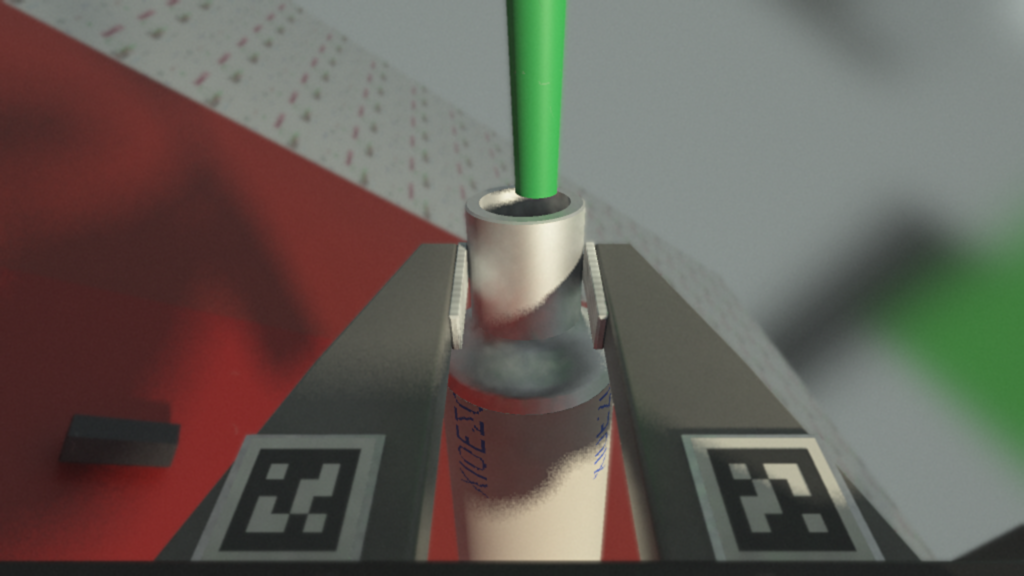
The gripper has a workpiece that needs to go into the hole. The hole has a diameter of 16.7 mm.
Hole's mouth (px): (524, 201)
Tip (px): (535, 191)
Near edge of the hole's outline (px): (524, 217)
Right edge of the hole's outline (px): (570, 200)
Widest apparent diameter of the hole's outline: 92 px
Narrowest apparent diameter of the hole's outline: 30 px
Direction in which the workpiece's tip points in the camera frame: [0.02, 0.88, 0.47]
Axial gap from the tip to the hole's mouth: 1.6 mm
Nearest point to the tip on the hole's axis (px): (524, 192)
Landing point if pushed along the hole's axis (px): (536, 200)
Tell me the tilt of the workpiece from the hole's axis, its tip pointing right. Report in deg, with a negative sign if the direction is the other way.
0
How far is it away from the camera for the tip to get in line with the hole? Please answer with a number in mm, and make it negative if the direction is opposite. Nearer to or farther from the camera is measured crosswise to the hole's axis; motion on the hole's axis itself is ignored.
-0.5
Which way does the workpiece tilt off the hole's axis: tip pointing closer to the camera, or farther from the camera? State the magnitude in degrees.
0 deg
